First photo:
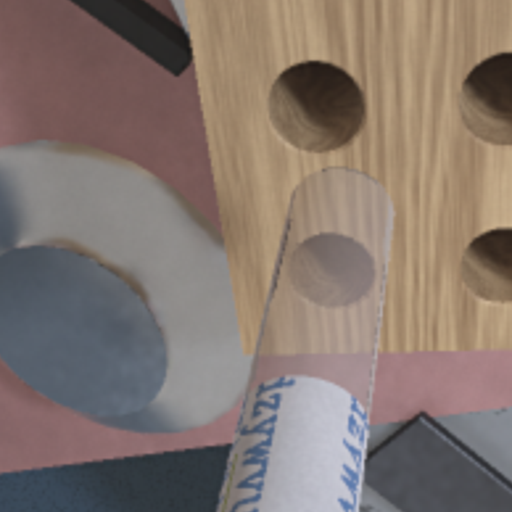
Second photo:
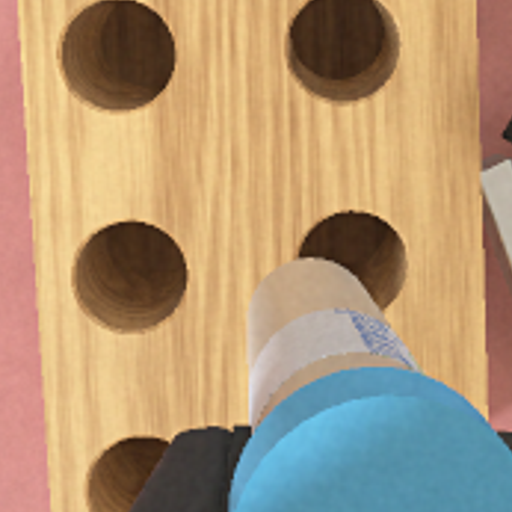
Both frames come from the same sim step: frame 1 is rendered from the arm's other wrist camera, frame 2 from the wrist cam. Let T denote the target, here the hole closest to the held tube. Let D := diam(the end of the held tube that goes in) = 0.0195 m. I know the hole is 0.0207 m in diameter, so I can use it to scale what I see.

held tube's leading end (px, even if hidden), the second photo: (309, 320)
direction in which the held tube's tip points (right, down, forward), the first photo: [0.09, -0.73, 0.68]
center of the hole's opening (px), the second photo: (352, 266)
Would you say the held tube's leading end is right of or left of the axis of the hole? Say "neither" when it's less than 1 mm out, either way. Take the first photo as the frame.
right
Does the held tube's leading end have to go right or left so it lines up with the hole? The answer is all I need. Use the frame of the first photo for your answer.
left
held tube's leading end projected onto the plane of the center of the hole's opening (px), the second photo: (308, 261)
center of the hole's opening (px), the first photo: (315, 109)
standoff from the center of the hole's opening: 41.3 mm
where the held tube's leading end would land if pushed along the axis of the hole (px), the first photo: (353, 113)
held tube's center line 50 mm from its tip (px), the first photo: (308, 400)
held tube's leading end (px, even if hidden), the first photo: (342, 209)
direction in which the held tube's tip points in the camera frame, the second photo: [-0.10, 0.00, 1.00]
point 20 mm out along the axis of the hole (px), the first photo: (307, 152)
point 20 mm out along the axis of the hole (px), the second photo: (357, 292)
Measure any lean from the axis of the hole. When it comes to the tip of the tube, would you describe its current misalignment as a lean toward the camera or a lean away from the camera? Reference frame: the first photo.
Toward
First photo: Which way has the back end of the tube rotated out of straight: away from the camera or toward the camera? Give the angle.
Away from the camera, 7°
